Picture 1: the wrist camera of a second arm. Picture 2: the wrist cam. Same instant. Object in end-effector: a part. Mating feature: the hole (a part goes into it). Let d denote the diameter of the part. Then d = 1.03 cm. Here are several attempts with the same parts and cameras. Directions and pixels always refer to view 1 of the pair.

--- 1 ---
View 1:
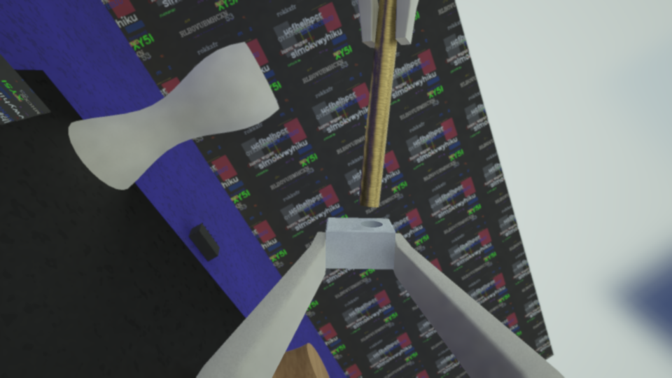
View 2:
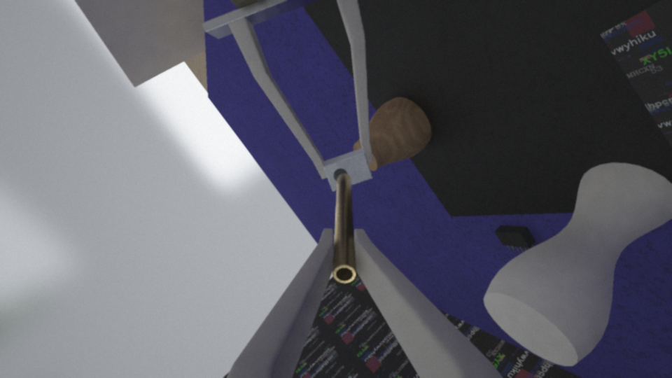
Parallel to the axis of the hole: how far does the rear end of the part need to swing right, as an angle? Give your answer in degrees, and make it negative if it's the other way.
-4
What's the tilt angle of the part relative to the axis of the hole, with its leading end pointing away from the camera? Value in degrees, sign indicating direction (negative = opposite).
-7
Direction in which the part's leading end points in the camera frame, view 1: [-0.10, 0.99, 0.08]

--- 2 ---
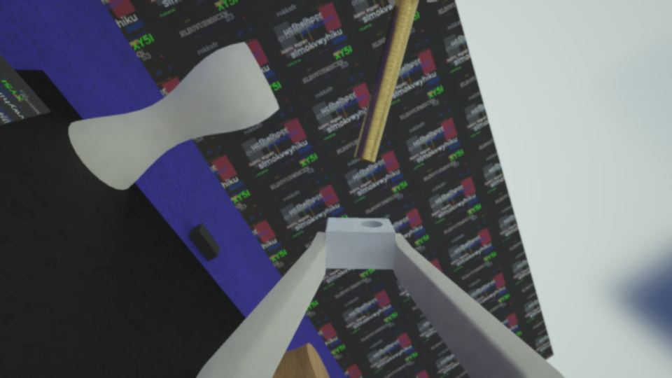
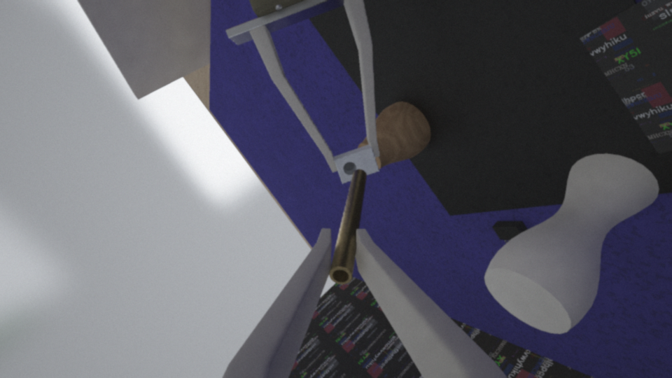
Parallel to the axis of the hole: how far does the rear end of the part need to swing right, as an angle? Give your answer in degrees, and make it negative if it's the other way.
-13
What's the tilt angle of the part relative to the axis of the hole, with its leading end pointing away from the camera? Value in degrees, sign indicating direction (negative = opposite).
-11
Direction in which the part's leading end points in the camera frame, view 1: [-0.26, 0.97, 0.03]
